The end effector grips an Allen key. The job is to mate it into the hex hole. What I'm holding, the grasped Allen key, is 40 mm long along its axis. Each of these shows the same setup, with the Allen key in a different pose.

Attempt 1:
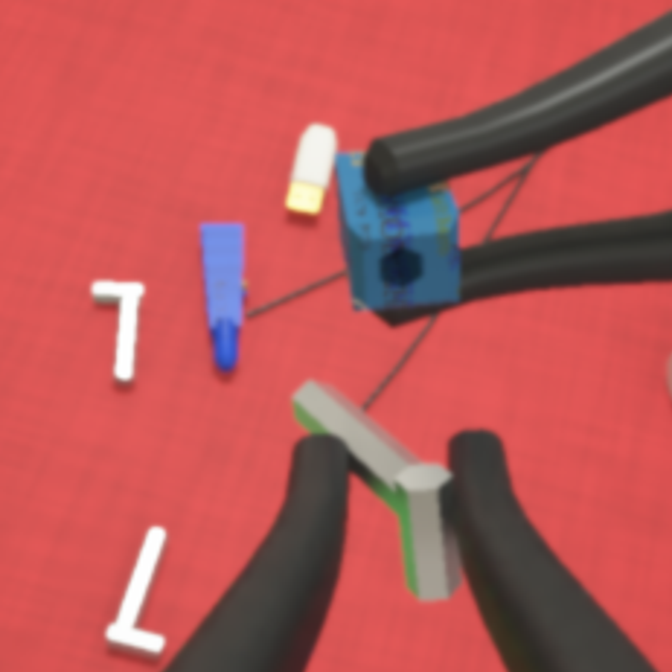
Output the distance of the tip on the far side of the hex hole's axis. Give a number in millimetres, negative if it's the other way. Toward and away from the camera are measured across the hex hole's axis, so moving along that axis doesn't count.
12.2
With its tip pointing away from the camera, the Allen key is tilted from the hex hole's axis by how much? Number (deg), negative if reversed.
12
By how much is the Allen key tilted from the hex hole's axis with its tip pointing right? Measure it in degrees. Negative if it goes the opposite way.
-21

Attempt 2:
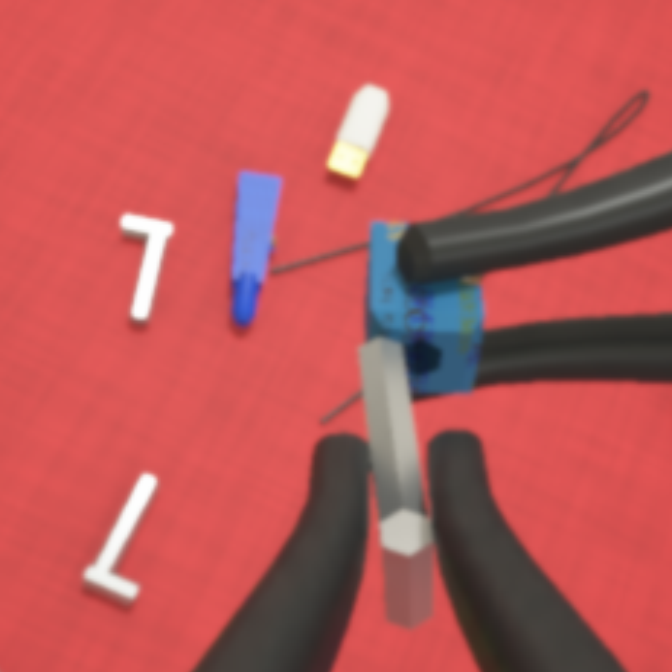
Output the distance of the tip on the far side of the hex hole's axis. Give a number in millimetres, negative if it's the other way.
-2.6
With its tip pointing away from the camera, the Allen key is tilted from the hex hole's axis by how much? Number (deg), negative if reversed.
-3
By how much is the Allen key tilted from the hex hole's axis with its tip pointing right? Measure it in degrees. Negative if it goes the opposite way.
-5

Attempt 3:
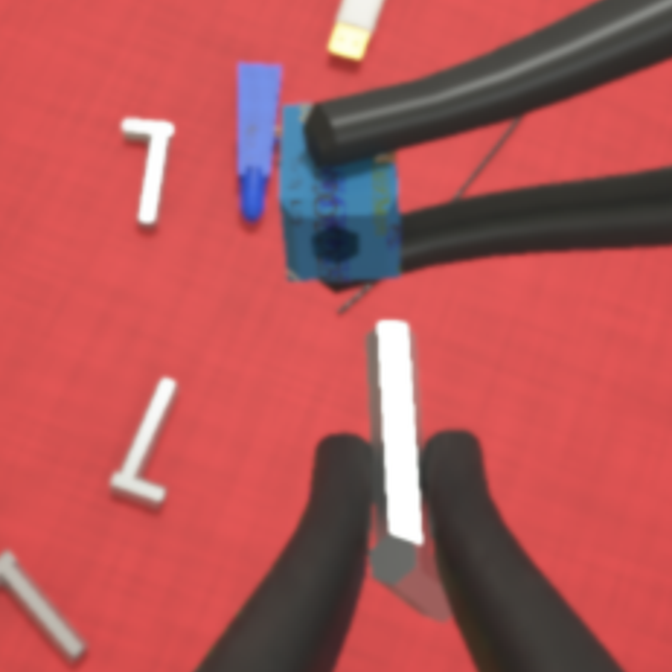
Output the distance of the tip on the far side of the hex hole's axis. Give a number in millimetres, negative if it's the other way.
10.5
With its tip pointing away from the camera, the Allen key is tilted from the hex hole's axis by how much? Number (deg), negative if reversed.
-12
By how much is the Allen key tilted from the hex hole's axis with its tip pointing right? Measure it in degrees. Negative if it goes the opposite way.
-1

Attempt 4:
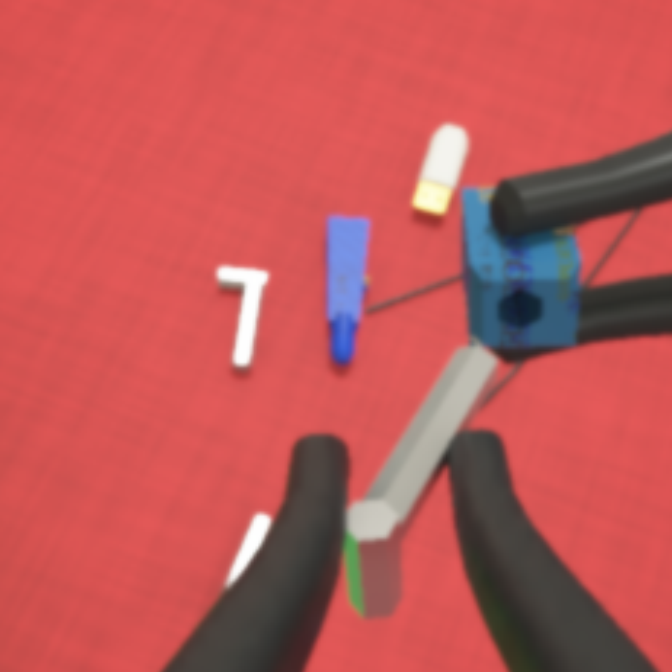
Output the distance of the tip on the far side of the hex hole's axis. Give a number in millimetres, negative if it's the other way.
0.8
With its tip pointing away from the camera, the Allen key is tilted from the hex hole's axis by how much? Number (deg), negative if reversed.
-1
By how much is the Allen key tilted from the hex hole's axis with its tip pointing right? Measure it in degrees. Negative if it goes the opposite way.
27

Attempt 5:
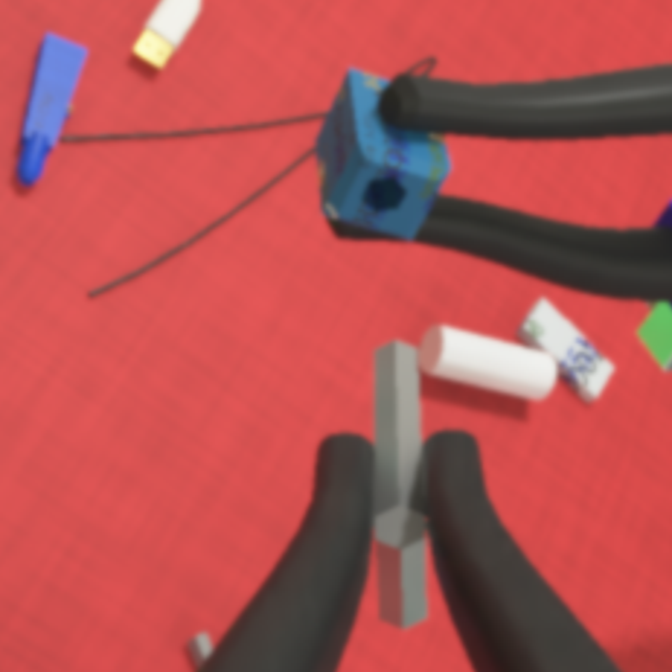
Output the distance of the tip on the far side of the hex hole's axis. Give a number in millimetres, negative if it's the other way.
3.1
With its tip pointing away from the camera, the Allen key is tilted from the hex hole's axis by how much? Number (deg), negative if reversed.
2
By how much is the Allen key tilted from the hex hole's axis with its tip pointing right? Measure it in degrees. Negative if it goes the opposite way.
4
